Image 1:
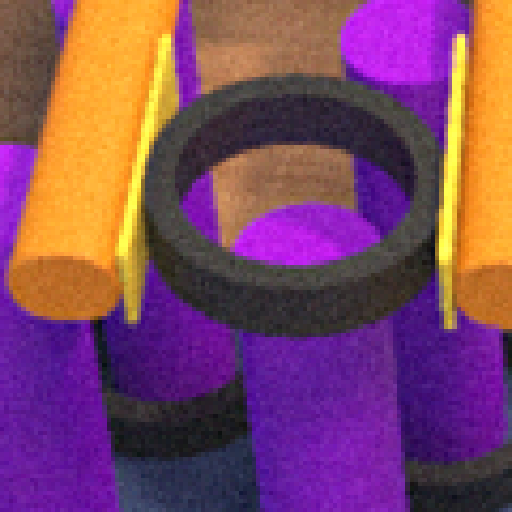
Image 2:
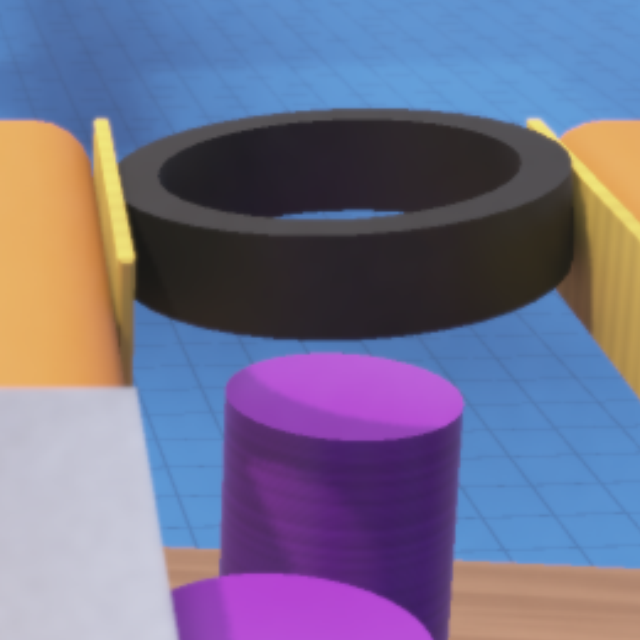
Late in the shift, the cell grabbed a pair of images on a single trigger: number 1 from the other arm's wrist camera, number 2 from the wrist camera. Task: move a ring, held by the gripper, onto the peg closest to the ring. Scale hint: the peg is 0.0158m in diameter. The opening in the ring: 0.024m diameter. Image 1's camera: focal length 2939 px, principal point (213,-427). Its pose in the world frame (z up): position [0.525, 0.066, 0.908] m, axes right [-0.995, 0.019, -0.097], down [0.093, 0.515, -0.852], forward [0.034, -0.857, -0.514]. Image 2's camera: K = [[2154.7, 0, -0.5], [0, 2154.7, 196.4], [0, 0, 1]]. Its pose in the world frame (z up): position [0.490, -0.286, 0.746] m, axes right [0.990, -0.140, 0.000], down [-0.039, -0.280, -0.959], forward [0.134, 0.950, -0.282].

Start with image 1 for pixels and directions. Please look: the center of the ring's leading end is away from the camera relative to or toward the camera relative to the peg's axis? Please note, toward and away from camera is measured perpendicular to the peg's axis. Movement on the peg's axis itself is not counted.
toward

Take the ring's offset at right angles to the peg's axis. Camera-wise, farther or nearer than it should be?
Nearer

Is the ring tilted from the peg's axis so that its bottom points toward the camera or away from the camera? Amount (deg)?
away, 1°

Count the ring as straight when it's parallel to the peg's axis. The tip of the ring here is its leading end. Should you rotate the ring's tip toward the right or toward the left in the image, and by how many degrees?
Toward the right, 4°

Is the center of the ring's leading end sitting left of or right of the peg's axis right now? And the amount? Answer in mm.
left, 0.8 mm

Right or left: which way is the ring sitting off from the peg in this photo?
left
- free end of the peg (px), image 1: (306,257)
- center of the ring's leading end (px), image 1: (295,227)
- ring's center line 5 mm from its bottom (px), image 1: (295,190)
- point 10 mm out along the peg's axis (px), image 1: (298,184)
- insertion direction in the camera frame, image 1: [0.10, 0.85, 0.51]
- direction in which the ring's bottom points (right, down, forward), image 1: [0.02, 0.85, 0.53]
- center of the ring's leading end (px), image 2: (340,263)
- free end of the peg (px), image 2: (343,394)
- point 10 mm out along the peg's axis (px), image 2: (350,252)
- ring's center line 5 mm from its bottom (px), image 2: (338,192)
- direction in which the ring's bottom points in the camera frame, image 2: [0.08, 0.96, 0.28]
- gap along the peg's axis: 8.0 mm
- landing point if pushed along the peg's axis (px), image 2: (335,373)
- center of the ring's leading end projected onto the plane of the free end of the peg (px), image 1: (302,285)

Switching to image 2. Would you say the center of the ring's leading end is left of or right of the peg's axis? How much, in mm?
left, 0.6 mm
